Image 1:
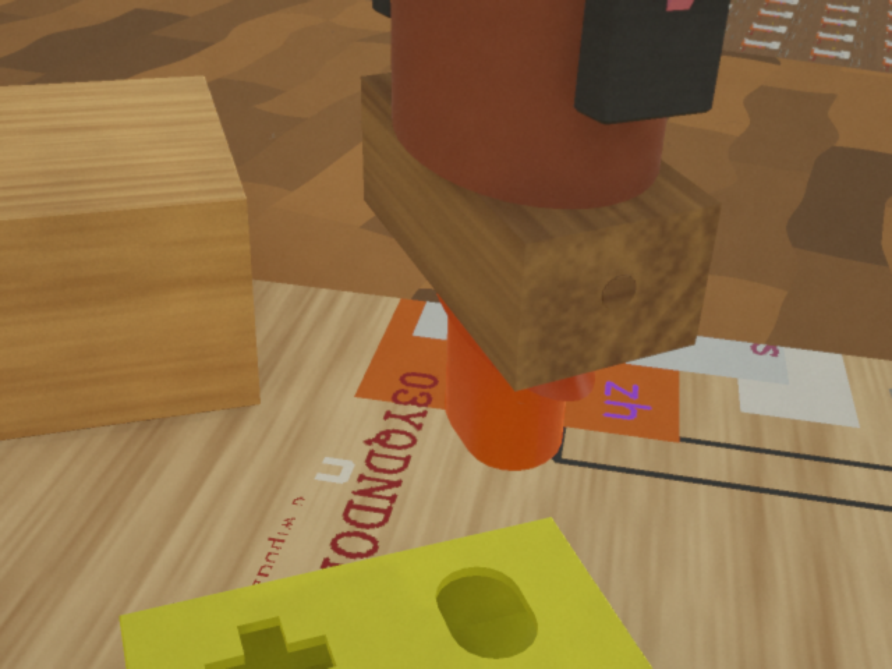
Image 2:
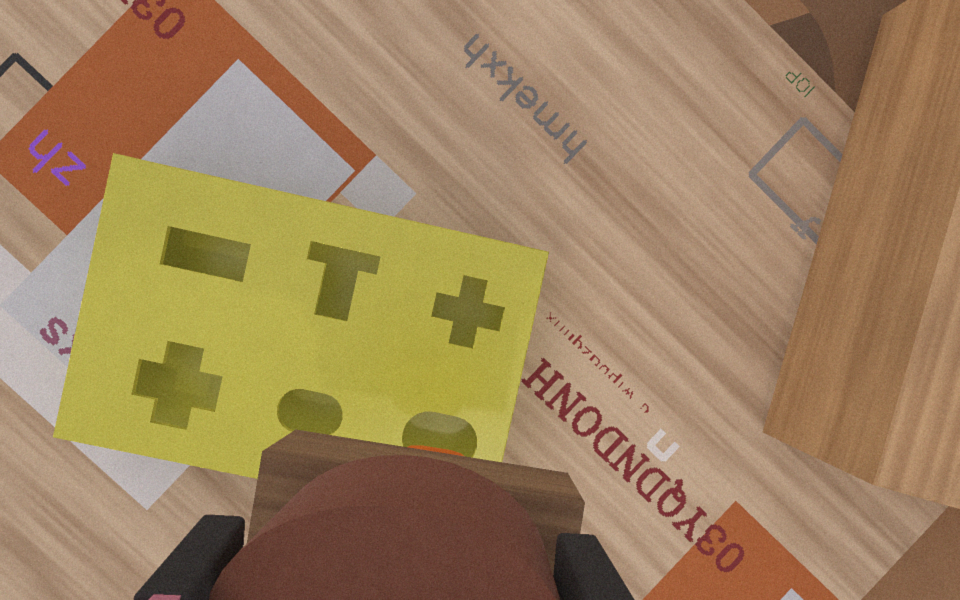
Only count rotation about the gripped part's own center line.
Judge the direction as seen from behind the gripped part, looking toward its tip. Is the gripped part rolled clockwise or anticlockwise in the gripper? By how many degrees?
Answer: 5° clockwise
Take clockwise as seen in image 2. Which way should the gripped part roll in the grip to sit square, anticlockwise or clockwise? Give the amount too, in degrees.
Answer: 5° anticlockwise
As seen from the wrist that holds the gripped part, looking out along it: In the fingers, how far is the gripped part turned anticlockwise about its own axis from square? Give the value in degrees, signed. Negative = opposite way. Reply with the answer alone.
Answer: -5
